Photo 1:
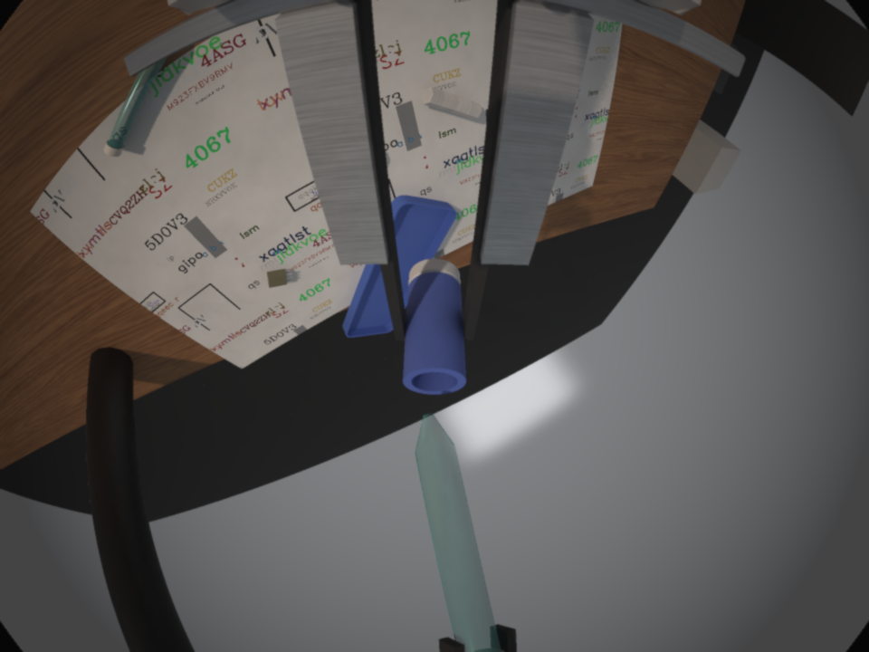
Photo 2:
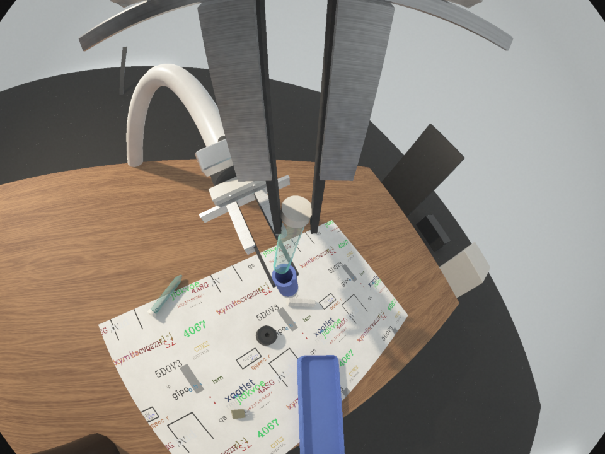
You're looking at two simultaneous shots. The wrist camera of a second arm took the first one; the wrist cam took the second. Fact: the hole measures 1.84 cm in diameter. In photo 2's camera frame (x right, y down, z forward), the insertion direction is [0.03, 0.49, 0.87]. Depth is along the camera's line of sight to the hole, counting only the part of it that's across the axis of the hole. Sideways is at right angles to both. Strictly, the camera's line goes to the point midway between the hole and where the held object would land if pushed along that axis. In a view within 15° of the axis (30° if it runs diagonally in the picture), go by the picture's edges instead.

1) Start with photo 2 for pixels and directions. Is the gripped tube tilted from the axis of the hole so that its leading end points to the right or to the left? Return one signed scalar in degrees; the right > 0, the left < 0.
-12
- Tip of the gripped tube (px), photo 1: (428, 415)
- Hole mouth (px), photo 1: (434, 382)
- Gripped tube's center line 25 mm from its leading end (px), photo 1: (441, 479)
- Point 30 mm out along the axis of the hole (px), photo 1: (434, 456)
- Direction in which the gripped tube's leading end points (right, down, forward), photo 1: [-0.19, -0.85, 0.49]
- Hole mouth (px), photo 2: (283, 275)
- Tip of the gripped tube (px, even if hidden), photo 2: (279, 270)
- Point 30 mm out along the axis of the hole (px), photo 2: (280, 265)
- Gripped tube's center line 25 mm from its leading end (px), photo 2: (282, 261)
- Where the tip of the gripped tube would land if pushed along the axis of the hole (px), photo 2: (281, 275)
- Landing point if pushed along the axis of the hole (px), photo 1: (428, 381)
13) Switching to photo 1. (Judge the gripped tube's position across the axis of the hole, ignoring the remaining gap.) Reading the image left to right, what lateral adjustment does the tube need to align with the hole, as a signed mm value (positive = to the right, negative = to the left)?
+2 mm
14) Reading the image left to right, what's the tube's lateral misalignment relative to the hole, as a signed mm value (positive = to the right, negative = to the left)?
-2 mm
